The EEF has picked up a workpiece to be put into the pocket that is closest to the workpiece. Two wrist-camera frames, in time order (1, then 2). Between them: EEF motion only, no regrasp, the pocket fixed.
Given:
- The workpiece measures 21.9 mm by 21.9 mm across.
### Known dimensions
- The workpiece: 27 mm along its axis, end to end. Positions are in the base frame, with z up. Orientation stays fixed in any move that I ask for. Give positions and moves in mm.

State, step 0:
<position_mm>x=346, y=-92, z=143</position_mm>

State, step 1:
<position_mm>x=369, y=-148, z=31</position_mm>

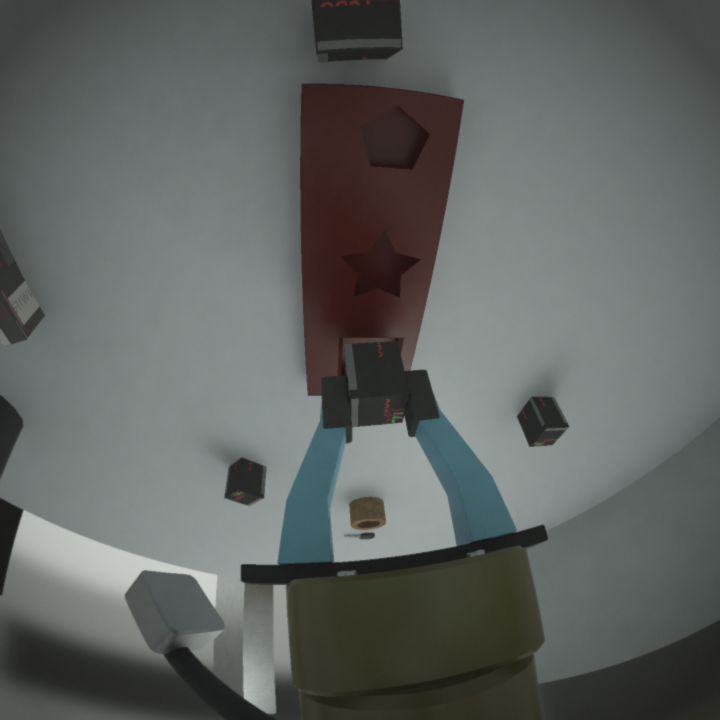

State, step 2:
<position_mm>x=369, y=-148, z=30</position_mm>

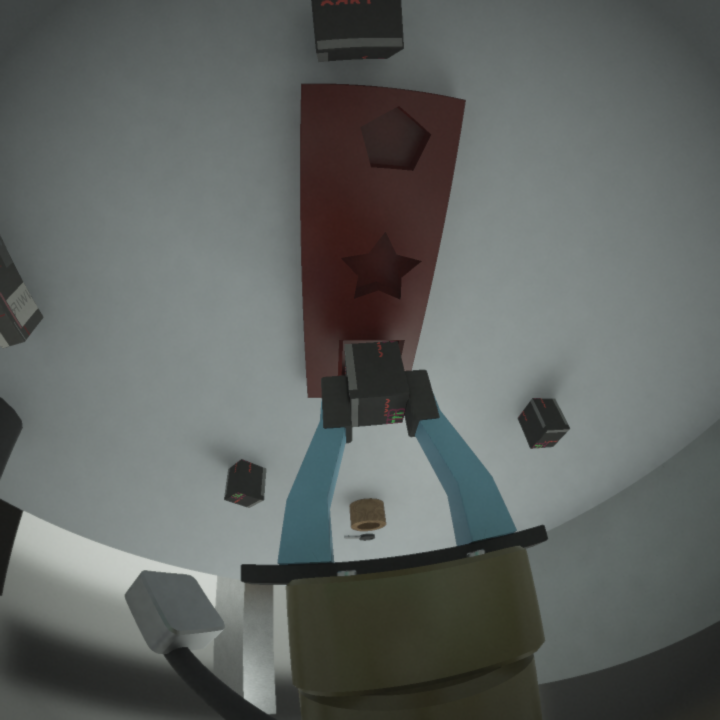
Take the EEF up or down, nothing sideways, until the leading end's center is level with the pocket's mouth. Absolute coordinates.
x=369, y=-148, z=23
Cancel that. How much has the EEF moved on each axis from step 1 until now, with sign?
x=0, y=0, z=-1
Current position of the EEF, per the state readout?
x=369, y=-148, z=30
